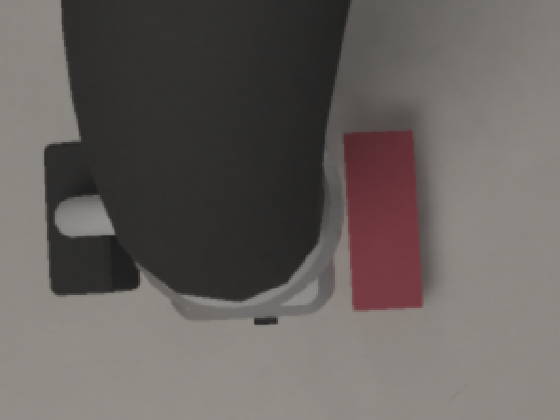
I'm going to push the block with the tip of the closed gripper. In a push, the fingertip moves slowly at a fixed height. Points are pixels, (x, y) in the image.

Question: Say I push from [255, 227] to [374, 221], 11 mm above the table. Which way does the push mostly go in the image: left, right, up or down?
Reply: right

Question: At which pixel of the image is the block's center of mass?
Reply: [383, 220]

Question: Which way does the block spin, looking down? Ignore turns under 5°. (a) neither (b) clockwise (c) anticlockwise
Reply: a
